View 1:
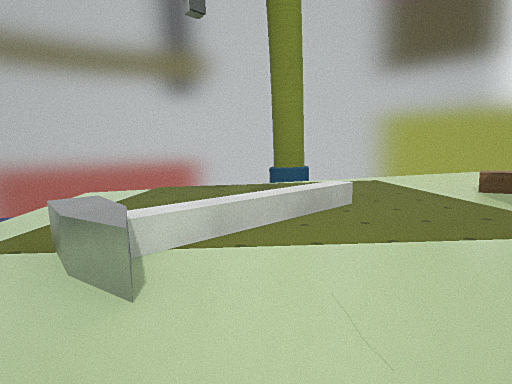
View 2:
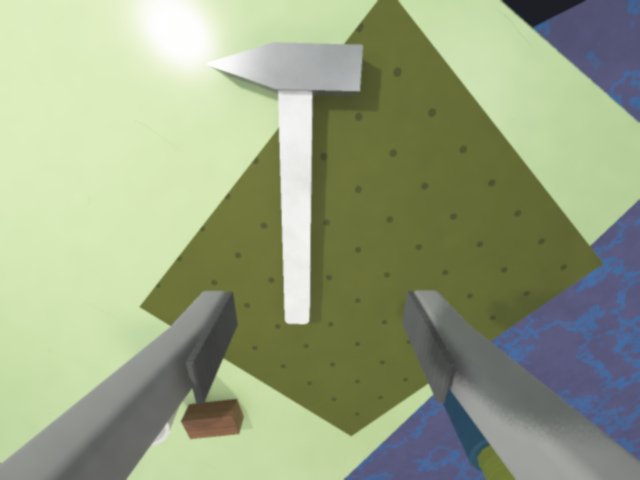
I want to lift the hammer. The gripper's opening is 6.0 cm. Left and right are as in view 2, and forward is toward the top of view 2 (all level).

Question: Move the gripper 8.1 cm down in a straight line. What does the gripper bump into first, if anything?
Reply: Nothing
